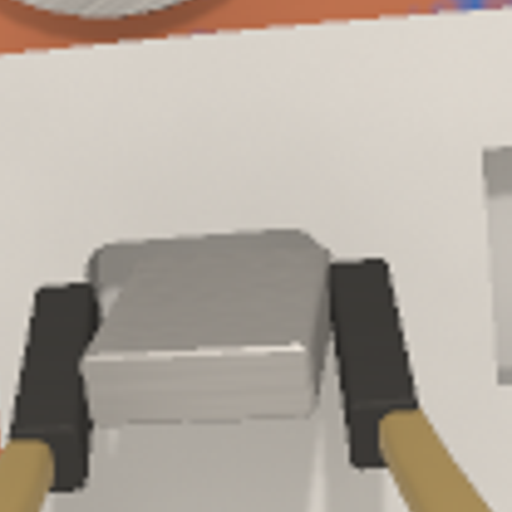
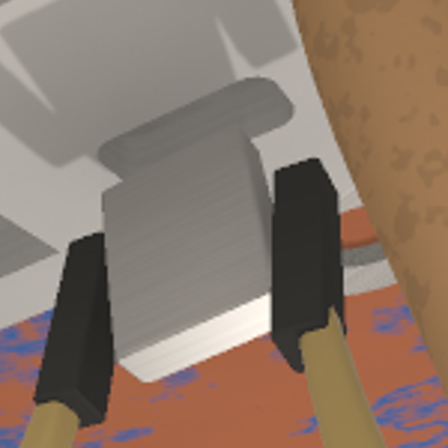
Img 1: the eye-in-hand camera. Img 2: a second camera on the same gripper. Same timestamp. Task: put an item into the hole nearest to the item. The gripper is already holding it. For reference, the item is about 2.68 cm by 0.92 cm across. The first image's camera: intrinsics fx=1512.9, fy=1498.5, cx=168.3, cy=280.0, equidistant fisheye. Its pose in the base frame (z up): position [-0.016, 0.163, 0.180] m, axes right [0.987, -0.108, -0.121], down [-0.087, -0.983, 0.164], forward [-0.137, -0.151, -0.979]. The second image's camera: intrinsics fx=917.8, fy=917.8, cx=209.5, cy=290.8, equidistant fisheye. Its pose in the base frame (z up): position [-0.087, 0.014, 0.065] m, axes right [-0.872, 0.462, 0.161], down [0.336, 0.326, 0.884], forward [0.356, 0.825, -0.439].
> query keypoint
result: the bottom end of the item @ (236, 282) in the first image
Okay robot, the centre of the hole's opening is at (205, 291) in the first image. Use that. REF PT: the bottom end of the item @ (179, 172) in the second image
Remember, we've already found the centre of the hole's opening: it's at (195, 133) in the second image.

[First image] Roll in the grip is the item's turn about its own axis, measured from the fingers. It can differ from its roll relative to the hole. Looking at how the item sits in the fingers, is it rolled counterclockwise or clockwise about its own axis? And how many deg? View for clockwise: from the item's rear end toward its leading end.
1° counterclockwise
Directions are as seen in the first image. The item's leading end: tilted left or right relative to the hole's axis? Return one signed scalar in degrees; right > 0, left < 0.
3
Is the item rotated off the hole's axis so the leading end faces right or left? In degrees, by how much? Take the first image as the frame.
3° right
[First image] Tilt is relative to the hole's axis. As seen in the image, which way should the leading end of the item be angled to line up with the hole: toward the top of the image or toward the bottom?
bottom
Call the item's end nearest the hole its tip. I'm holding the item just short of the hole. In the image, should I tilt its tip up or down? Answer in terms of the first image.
Down
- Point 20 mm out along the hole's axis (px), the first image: (190, 318)
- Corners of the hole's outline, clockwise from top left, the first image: (81, 245), (321, 225), (330, 337), (93, 354)
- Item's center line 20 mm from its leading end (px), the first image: (214, 339)
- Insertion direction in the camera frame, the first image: [0.12, -0.16, 0.98]
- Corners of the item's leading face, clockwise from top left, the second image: (101, 192), (235, 123), (257, 153), (127, 218)
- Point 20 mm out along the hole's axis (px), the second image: (214, 235)
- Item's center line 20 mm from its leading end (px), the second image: (194, 263)
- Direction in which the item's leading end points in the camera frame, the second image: [-0.14, -0.78, 0.61]
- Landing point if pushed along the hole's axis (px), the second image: (175, 148)
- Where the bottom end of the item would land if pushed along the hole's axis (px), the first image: (238, 277)
